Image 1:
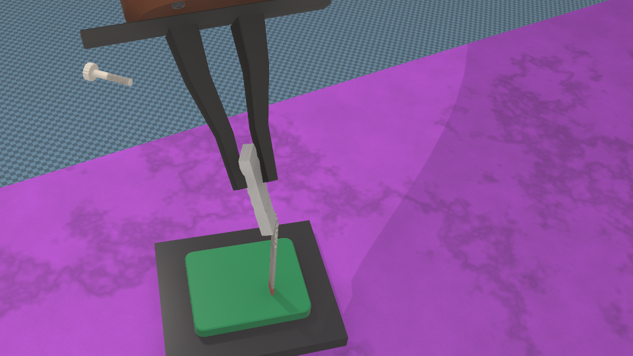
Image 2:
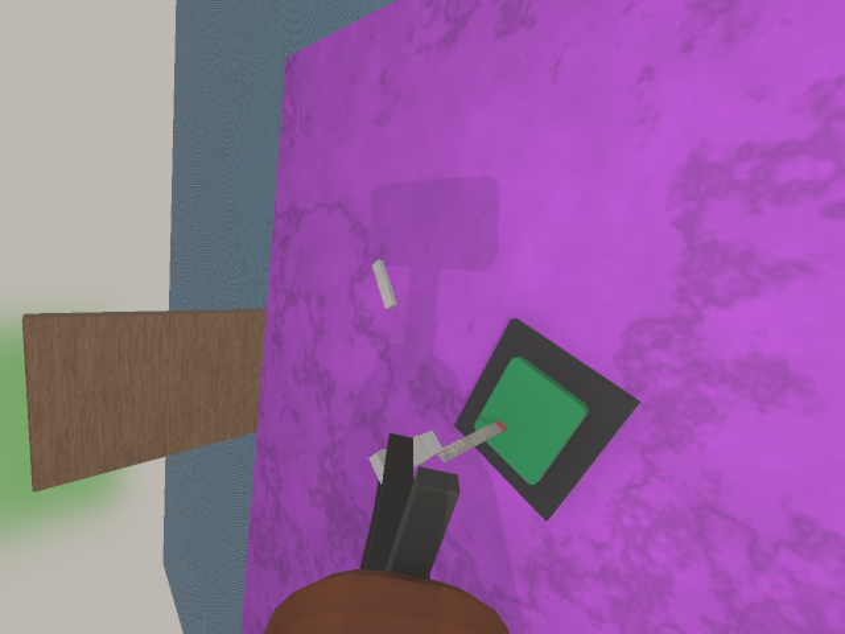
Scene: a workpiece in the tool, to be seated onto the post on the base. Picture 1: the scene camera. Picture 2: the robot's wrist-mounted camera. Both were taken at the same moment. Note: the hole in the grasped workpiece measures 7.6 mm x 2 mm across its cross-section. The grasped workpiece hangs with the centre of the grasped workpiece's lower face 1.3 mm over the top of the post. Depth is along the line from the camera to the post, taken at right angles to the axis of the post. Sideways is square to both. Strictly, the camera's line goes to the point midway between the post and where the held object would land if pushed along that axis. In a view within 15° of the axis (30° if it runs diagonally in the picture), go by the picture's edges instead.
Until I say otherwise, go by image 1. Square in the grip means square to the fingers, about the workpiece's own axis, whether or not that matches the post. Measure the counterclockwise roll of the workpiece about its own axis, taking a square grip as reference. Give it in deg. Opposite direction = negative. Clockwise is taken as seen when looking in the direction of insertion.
-29
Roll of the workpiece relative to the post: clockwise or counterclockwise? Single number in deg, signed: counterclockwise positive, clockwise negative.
-19
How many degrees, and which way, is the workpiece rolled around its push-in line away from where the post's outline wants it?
19° clockwise.
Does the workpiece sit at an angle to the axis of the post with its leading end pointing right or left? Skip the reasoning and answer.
right
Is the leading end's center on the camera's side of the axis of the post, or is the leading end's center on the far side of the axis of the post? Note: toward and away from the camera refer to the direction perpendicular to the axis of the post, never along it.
camera's side
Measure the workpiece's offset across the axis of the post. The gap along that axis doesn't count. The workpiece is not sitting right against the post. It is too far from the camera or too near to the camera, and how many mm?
Too near to the camera, by 7 mm.
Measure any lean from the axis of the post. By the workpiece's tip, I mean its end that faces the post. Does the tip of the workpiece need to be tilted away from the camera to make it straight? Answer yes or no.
yes
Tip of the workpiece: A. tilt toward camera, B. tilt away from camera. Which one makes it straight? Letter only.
B
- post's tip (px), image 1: (275, 217)
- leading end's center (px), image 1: (269, 227)
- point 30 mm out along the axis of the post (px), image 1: (278, 174)
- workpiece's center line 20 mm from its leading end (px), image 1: (260, 197)
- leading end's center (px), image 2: (434, 442)
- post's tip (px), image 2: (440, 456)
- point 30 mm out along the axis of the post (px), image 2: (398, 478)
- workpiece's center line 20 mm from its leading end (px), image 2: (413, 451)
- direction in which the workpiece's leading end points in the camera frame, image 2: [0.50, 0.10, 0.86]
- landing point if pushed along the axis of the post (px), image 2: (435, 441)
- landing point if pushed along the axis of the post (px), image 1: (269, 228)
